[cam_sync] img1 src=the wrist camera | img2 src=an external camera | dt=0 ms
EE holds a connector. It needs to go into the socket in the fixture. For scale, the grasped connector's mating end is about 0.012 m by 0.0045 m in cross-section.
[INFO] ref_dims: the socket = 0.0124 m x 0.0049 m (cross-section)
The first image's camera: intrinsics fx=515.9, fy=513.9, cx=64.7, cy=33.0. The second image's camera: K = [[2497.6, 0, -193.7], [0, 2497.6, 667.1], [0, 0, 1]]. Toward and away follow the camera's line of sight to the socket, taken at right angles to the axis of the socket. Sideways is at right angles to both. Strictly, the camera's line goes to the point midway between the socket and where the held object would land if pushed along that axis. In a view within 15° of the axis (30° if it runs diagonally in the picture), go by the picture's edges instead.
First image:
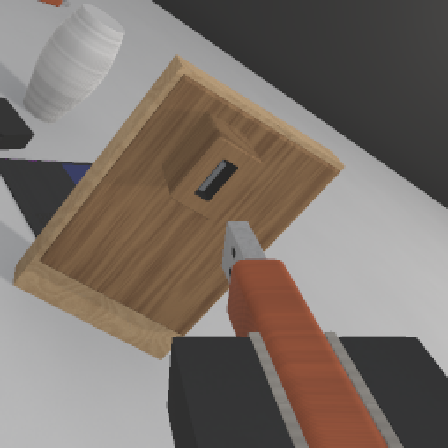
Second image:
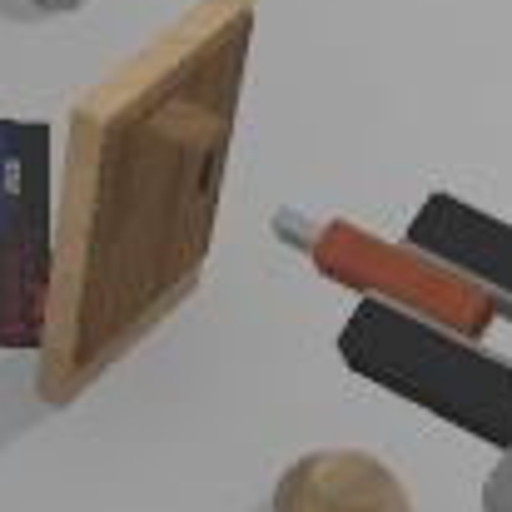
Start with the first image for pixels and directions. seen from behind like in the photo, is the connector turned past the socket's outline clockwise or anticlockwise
anticlockwise
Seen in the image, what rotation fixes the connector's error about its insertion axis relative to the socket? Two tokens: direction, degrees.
clockwise 32.4
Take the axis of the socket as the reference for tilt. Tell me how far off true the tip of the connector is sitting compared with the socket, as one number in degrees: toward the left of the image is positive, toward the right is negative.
2.0°
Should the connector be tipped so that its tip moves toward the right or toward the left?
Its tip should move toward the right.
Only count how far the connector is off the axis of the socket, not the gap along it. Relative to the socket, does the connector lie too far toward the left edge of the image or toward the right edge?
It lies too far toward the left edge.
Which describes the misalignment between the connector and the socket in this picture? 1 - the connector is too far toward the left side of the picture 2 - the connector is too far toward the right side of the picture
1
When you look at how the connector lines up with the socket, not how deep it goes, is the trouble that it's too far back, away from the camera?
Yes
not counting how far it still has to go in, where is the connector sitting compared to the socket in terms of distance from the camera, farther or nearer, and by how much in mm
farther, 1.2 mm
